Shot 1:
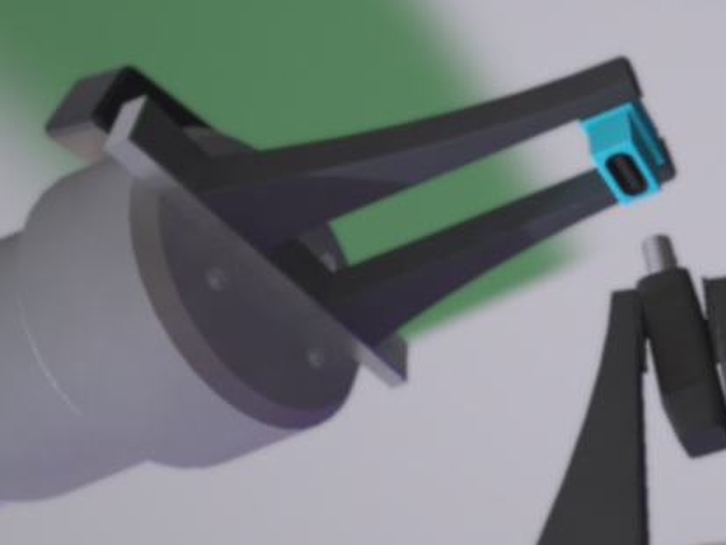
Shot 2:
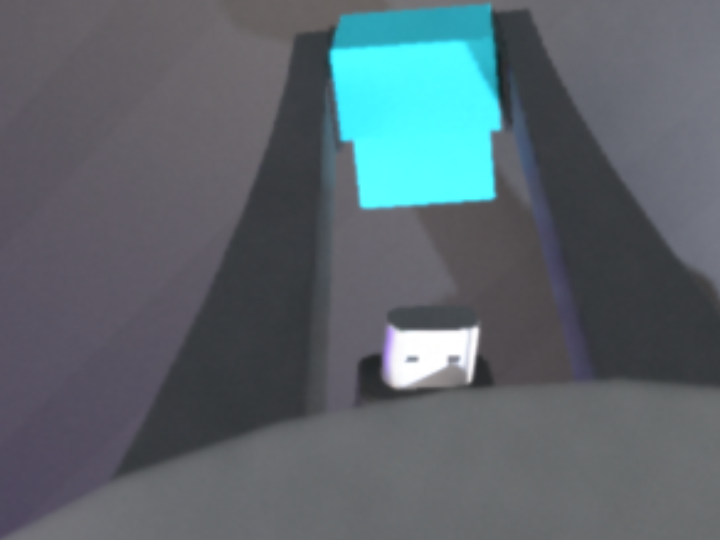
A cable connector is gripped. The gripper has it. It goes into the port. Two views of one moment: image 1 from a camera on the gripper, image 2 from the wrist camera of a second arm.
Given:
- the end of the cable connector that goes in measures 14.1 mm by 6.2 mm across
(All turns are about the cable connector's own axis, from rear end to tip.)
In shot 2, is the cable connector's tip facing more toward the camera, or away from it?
toward
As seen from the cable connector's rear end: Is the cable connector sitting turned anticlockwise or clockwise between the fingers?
anticlockwise
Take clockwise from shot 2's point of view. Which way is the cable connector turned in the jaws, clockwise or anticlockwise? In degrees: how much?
7 deg clockwise
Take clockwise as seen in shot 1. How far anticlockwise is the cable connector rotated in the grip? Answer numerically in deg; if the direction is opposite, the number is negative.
7
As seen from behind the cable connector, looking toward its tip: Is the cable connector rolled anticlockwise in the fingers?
yes
